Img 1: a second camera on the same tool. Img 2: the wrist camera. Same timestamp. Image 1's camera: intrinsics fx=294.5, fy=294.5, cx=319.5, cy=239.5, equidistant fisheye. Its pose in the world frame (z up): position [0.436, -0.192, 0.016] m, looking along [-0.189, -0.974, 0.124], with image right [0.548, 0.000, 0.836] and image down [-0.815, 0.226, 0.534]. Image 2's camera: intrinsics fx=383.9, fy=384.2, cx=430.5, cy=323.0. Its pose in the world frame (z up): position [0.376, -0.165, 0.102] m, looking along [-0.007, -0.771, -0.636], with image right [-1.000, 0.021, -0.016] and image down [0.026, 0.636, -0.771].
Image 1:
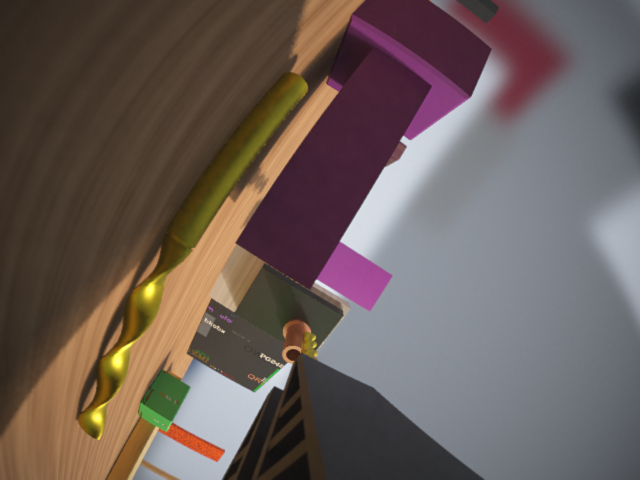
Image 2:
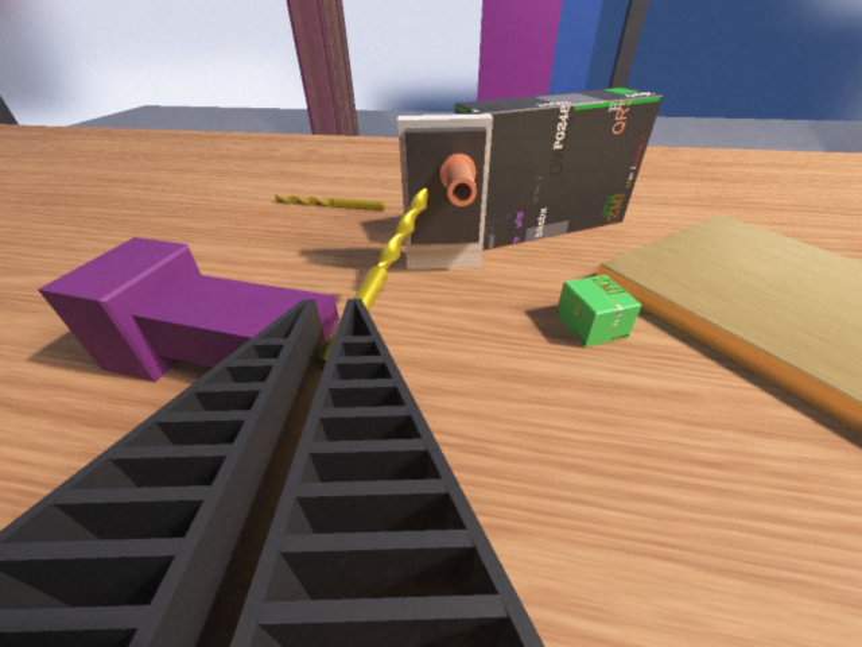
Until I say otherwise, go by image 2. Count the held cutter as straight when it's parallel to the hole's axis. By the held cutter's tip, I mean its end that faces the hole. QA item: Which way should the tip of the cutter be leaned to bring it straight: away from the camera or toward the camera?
The tip should be leaned 8° away from the camera.
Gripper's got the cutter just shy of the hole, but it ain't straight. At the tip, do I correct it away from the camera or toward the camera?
Away
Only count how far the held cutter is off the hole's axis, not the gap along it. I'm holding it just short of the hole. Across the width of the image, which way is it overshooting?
To the left.
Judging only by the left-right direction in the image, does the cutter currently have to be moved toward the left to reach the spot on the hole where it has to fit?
No
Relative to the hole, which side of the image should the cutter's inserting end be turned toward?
Left
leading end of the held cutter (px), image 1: (309,335)
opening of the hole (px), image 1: (293,355)
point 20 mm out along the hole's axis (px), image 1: (289,383)
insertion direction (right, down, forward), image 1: [0.00, -0.23, 0.97]
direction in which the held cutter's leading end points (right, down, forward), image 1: [-0.03, 0.13, 0.99]
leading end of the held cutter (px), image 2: (424,195)
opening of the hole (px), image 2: (462,192)
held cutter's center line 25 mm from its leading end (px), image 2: (400,236)
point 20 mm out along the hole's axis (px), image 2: (467,215)
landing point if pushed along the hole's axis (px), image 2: (424,193)
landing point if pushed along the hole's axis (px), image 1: (309,333)
